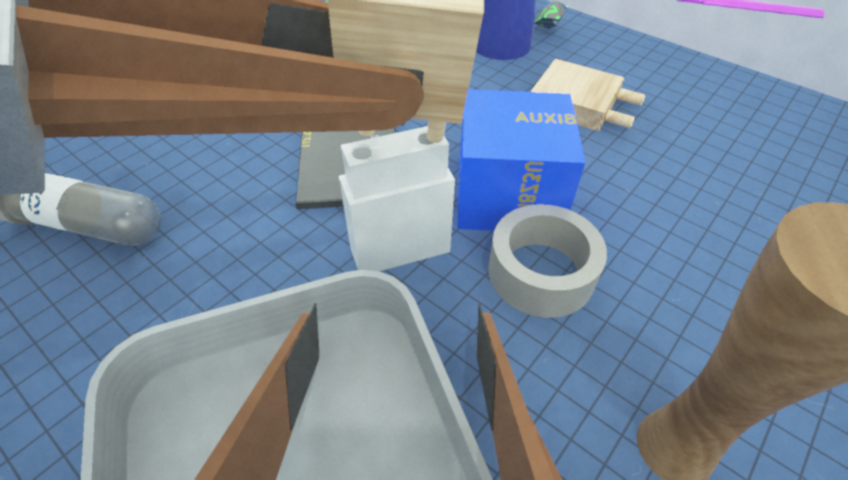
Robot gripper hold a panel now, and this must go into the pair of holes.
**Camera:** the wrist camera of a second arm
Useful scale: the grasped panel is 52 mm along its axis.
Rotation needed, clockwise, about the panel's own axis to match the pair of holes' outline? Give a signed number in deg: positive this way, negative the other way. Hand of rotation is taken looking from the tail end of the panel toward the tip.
-23.2

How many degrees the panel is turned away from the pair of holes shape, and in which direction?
23.2° clockwise

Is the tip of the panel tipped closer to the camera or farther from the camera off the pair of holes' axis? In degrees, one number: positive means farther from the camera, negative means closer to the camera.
12.5

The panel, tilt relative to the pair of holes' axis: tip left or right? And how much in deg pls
Left, 3.1°

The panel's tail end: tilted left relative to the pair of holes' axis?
No

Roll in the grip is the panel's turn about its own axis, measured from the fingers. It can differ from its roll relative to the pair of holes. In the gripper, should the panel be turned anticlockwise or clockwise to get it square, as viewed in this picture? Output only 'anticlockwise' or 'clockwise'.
anticlockwise

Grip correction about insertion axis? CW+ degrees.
-23.2°

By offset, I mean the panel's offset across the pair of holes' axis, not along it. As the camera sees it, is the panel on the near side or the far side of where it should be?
the far side

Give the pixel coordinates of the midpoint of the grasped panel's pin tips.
(401, 134)

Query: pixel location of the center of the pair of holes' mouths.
(395, 144)

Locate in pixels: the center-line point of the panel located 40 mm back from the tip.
(405, 30)

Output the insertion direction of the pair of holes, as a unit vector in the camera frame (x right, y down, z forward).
[0.00, 0.66, 0.75]

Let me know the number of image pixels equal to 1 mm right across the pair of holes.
3.1

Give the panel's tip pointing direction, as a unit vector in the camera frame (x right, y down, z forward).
[-0.07, 0.48, 0.87]

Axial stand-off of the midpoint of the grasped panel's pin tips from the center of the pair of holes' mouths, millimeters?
3.1 mm

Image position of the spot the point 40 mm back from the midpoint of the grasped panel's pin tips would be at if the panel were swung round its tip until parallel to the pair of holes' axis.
(396, 11)

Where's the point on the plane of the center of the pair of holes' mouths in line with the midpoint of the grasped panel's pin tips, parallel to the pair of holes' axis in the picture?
(401, 141)

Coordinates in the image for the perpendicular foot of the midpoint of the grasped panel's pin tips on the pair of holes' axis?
(394, 136)
